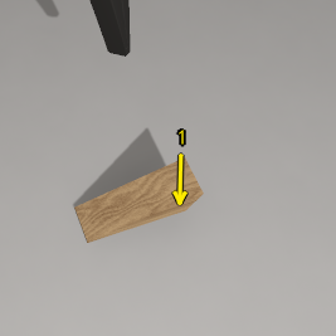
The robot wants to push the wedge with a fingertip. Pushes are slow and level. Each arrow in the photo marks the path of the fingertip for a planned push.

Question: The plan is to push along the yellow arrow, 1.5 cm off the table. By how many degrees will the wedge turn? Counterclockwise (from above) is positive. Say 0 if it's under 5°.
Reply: -26
